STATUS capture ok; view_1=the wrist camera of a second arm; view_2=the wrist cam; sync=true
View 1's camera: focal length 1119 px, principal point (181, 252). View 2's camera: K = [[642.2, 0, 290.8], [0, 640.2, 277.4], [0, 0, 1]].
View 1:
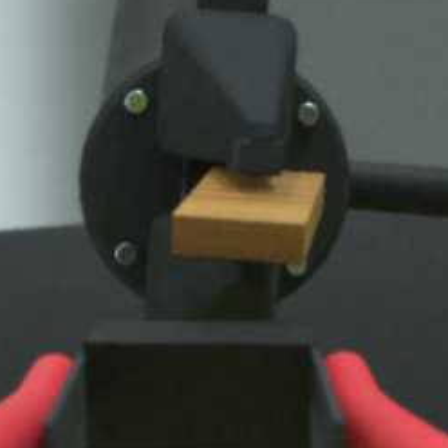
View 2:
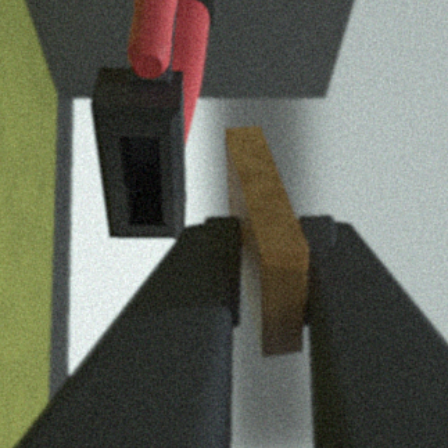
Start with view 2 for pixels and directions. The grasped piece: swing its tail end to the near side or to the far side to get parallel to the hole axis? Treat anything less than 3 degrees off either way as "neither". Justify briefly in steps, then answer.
Tip at (243, 176)
30 mm back along its center line: (273, 273)
If it were straight, that would be at (249, 288)
The difference has a component of 14.8 px to the near side
At about 4.52 px/mm, that's 14.8 / 4.52 = 3.3 mm
Its tail end leans asin(3.3 / 30) = 6° that way, so its tip points to the far side
Answer: far side
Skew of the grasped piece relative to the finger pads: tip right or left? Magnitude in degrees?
left, 10 degrees
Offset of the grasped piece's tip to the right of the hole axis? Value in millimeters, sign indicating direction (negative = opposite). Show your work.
Tip at (243, 176), hole at (143, 184)
Gap along the axis ≈ 3.7 mm
Pushed straight in, it lands at (243, 165)
Its miss has a component of 99.4 px right
Scale that way ≈ 5.15 px/mm
Offset = 99.4 / 5.15 = 19.3 mm
Answer: 19.3
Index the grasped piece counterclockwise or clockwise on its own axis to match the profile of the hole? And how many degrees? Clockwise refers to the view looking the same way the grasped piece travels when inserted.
clockwise, 3 degrees
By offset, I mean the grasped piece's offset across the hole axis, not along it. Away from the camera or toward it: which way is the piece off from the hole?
toward
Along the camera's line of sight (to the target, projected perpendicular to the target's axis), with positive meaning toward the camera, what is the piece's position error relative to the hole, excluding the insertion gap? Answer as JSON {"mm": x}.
{"mm": 6.0}
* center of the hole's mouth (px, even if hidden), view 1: (205, 366)
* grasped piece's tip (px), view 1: (237, 239)
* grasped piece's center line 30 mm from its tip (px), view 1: (262, 196)
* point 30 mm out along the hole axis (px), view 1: (218, 325)
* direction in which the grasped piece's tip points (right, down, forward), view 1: [-0.20, 0.27, -0.94]
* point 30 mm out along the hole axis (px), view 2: (128, 293)
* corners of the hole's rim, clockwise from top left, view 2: (118, 136), (158, 137), (164, 226), (128, 225)
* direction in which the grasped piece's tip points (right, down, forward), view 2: [-0.21, -0.62, 0.75]
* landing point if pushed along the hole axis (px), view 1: (236, 242)
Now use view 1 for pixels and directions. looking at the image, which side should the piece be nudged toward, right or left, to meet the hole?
left
